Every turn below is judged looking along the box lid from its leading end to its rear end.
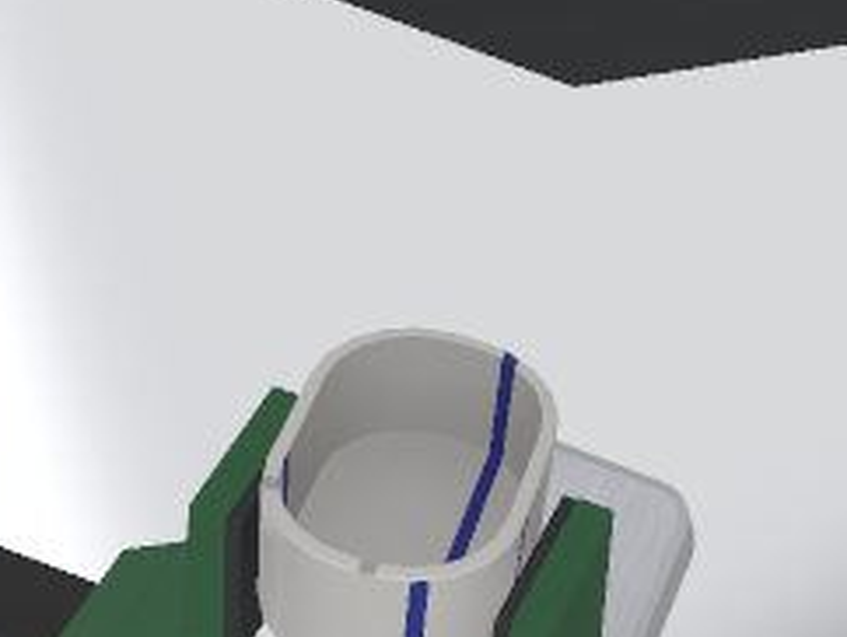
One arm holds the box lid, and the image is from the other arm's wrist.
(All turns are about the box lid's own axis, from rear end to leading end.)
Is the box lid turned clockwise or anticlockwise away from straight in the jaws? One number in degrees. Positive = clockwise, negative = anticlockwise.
-7
